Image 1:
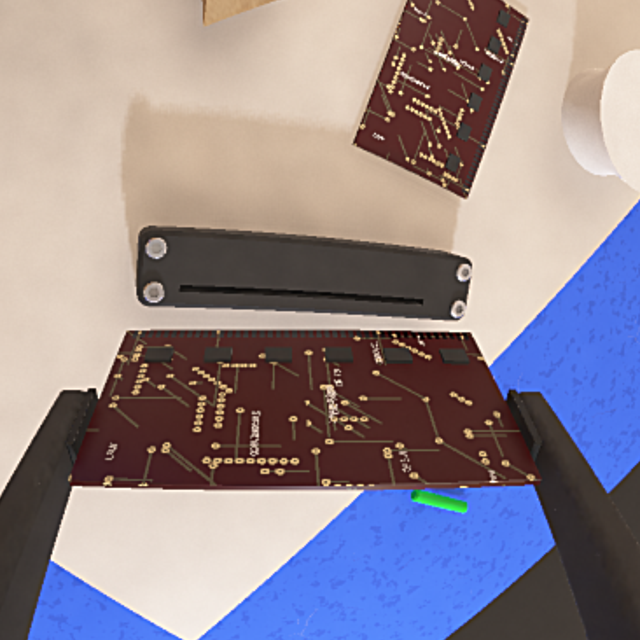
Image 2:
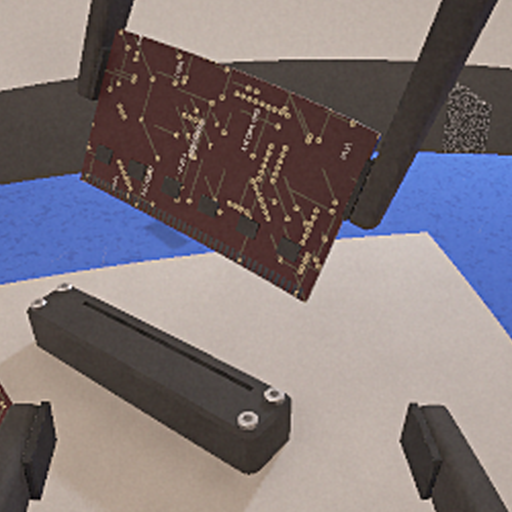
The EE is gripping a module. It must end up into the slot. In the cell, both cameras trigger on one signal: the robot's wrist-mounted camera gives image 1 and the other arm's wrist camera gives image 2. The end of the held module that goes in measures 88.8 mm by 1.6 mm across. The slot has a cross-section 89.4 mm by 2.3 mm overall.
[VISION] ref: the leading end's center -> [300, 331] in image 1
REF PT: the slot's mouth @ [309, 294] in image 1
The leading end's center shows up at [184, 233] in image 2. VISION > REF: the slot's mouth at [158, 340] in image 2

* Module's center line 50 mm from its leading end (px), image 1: [309, 473]
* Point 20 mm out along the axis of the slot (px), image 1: [329, 306]
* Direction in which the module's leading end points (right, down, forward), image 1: [0.01, -0.60, 0.80]
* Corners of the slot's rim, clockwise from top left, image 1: [184, 285], [420, 299], [419, 304], [184, 291]
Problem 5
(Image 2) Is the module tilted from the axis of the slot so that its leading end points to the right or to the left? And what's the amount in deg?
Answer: Left, 21°
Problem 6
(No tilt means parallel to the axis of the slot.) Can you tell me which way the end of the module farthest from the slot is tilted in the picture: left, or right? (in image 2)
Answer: Right
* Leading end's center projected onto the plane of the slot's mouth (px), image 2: [196, 359]
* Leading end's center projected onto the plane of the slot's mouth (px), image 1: [255, 291]
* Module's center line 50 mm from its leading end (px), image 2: [233, 82]
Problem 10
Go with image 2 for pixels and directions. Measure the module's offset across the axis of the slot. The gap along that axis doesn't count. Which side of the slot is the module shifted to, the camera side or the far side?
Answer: The camera side, 13.9 mm.
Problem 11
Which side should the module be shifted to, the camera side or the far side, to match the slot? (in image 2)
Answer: The far side, 13.9 mm.
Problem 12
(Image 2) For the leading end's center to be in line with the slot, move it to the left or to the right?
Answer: Left
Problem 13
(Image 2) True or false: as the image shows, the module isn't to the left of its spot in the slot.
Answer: True
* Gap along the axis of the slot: 52.2 mm
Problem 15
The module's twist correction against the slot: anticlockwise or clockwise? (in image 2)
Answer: The twist correction is clockwise.
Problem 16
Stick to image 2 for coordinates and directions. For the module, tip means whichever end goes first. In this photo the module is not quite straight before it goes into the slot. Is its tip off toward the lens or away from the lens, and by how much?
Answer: Toward the lens, 2°
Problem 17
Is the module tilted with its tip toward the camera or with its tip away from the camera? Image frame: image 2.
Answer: It's tilted 2° with its tip toward the camera.
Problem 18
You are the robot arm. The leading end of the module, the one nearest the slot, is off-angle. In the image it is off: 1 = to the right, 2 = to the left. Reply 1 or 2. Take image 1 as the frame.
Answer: 1
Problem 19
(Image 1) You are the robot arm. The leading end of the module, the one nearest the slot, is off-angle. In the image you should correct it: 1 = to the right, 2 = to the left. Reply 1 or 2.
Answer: 2
